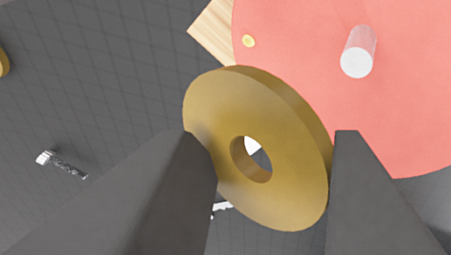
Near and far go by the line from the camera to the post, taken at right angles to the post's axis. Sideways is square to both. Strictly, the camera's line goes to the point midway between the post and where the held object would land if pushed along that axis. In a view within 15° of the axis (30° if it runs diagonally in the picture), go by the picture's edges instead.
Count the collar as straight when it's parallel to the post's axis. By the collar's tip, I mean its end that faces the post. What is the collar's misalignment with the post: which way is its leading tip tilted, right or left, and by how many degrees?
Right, 22 degrees
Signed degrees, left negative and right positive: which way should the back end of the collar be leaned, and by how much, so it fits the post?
+22°
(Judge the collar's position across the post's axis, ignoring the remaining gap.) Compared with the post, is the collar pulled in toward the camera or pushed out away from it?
Pushed out
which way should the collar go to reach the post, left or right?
right
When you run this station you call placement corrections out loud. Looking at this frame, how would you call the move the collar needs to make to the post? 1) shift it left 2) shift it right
2
